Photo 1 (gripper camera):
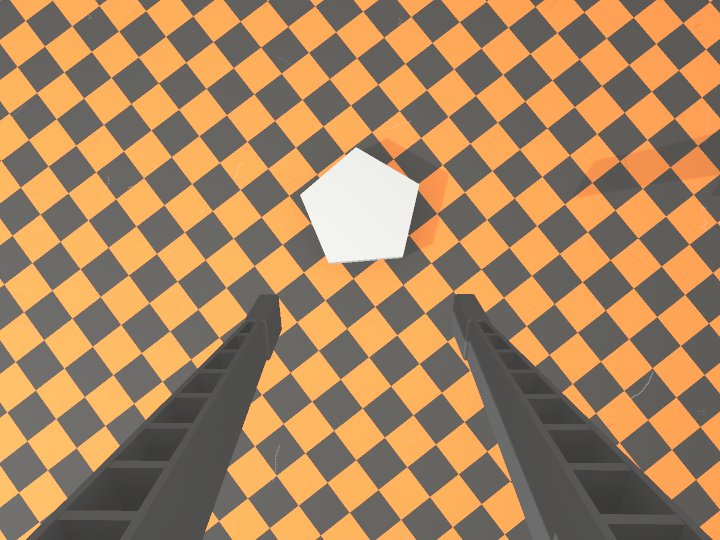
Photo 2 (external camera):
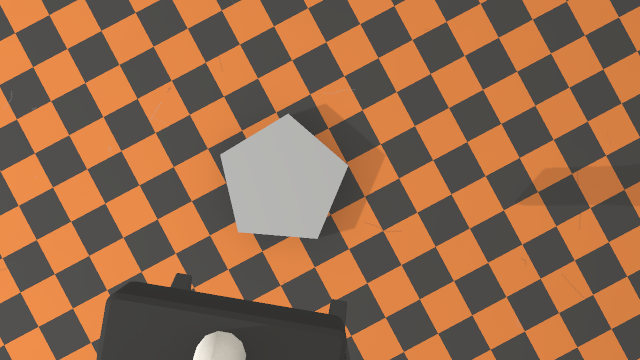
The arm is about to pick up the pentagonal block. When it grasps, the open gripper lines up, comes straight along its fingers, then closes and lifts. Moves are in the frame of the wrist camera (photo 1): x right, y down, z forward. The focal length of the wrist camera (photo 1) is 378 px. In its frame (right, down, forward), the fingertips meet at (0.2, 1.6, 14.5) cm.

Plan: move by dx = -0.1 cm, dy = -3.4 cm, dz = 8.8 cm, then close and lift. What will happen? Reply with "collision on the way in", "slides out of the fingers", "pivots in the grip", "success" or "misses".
slides out of the fingers

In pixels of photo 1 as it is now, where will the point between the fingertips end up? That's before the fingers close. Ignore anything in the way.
(362, 241)
